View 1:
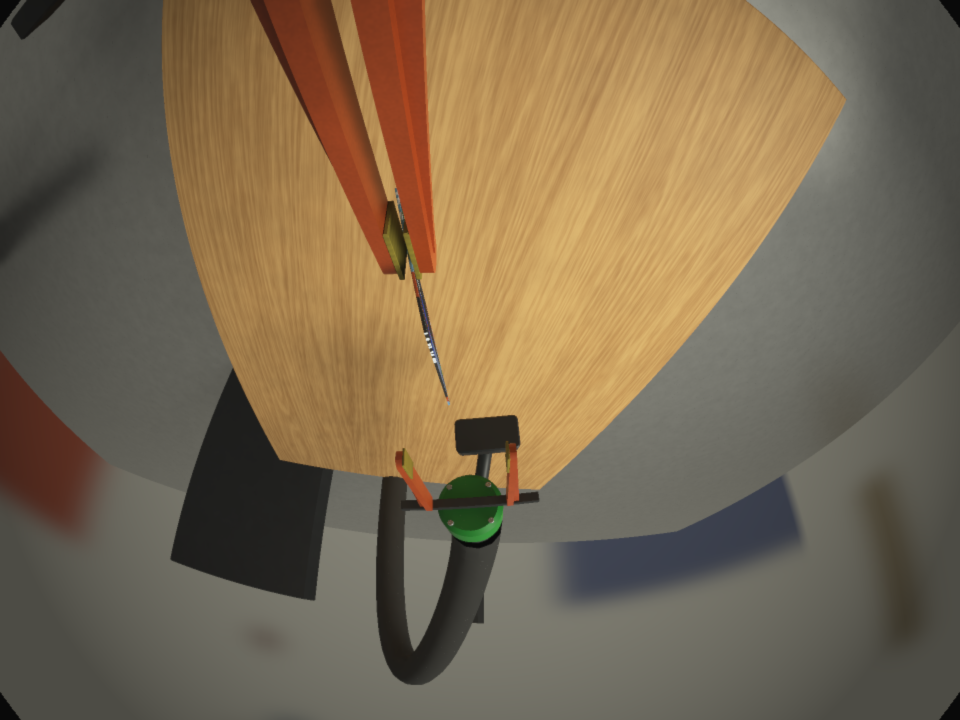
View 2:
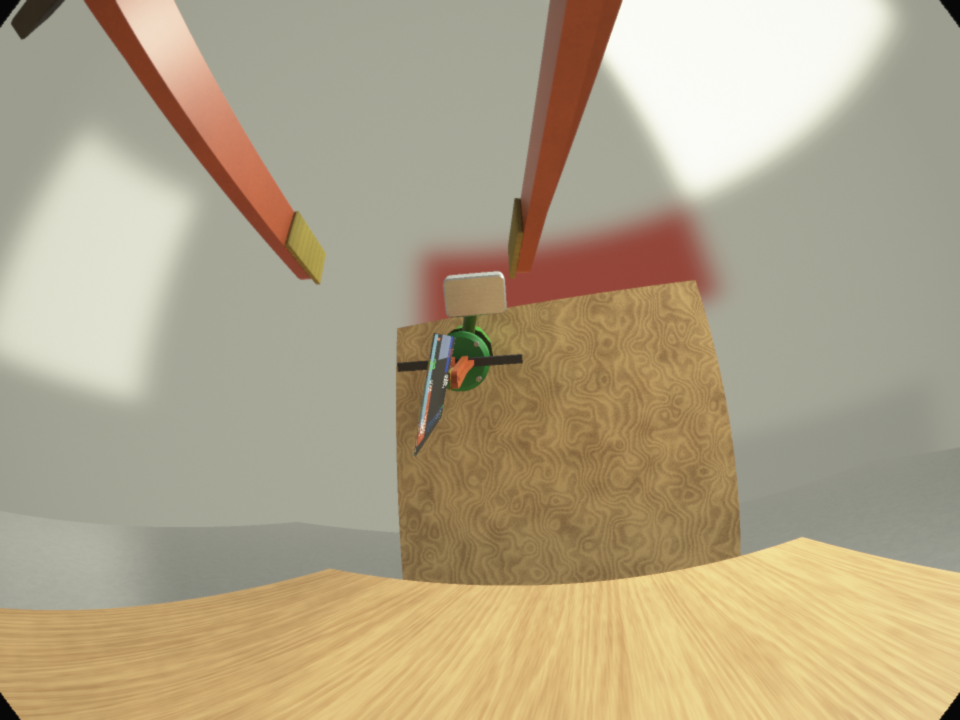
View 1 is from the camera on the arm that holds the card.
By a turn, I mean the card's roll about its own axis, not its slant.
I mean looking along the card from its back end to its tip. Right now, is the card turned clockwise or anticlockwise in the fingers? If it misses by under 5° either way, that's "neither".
Anticlockwise
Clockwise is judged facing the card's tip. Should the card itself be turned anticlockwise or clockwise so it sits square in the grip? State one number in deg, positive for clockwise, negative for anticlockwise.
-14
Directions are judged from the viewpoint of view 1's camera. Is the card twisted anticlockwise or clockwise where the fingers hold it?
Anticlockwise
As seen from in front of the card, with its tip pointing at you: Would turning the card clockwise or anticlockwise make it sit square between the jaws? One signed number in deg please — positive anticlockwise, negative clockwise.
14
